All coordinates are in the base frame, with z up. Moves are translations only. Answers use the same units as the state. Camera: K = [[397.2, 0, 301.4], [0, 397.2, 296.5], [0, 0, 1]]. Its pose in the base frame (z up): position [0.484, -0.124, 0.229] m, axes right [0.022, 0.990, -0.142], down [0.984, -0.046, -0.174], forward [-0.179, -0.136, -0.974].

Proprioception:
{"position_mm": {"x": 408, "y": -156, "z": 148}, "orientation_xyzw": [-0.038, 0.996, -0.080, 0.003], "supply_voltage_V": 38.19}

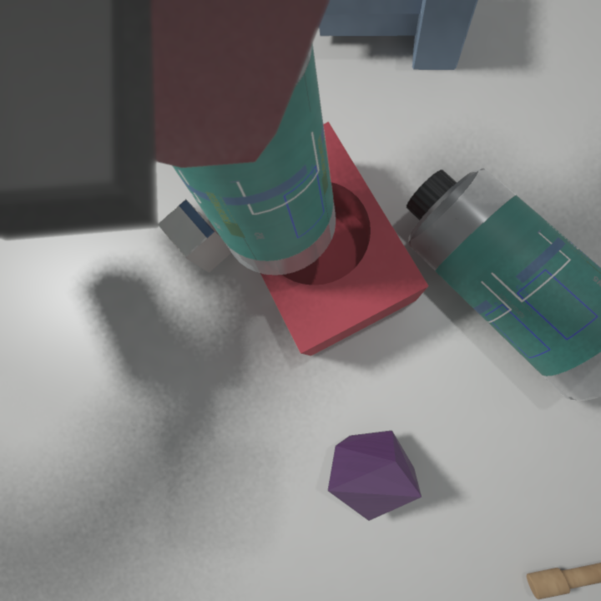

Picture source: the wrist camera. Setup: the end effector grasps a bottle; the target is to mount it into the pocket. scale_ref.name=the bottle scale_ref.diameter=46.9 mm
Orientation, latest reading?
[-0.038, 0.996, -0.080, 0.003]

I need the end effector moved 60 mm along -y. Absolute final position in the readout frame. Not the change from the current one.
{"x": 408, "y": -216, "z": 148}

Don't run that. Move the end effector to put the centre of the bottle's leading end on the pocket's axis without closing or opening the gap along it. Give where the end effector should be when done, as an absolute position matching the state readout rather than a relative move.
{"x": 407, "y": -143, "z": 148}
